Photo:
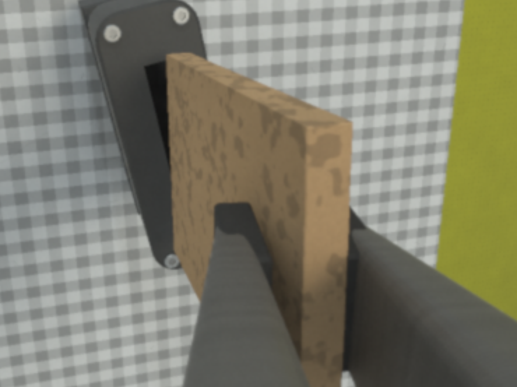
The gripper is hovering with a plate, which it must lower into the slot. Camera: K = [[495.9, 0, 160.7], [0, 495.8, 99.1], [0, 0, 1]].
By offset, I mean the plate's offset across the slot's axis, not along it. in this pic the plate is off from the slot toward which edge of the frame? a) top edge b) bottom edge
a
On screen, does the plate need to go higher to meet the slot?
No
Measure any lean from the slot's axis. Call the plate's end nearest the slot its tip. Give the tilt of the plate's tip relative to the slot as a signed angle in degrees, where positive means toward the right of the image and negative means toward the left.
-1.9°
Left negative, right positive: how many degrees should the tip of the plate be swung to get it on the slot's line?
1.9°
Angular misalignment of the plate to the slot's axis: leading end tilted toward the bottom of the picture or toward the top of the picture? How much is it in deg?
Down, 2.2°
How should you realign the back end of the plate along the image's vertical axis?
Tilt it down
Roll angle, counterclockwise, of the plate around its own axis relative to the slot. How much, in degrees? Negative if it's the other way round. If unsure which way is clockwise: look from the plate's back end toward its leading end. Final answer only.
-11.3
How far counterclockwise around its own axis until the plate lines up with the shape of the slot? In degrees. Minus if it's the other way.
11.3
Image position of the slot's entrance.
[176, 153]
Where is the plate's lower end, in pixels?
[181, 155]
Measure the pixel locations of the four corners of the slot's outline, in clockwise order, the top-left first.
[143, 66], [165, 60], [206, 231], [186, 237]
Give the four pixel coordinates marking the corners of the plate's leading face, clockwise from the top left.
[166, 54], [189, 52], [195, 247], [174, 250]
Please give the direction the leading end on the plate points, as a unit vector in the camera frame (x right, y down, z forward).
[-0.22, -0.20, 0.95]
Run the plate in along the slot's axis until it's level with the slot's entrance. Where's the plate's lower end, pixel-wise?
[172, 142]
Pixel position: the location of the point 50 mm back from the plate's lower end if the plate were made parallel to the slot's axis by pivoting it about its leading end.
[240, 248]
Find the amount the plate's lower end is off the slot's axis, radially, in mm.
4.0 mm
